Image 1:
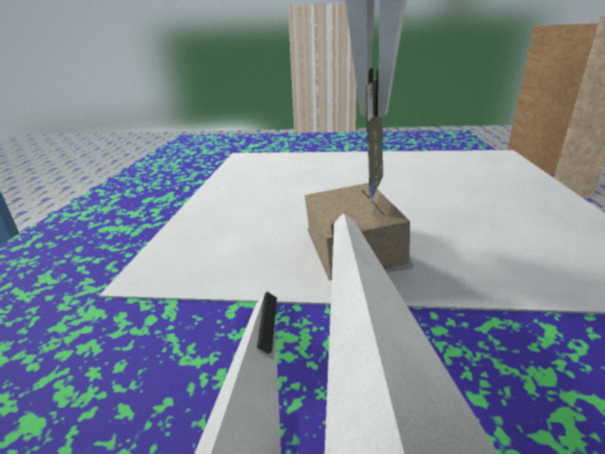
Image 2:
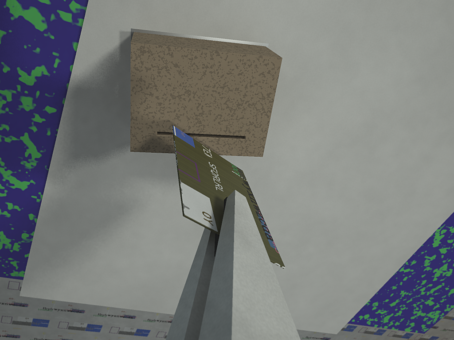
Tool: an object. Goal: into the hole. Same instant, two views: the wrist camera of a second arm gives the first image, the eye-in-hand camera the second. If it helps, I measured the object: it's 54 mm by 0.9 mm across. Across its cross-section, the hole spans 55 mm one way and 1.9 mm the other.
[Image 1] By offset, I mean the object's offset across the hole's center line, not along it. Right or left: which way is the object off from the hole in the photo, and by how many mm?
Right, 3.3 mm
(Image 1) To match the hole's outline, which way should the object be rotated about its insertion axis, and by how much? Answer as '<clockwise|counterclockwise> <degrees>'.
counterclockwise 32
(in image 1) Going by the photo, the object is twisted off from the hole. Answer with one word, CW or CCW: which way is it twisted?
CW
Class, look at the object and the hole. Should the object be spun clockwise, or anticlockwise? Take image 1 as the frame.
anticlockwise
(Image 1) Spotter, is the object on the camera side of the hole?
No
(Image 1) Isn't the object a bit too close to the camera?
No
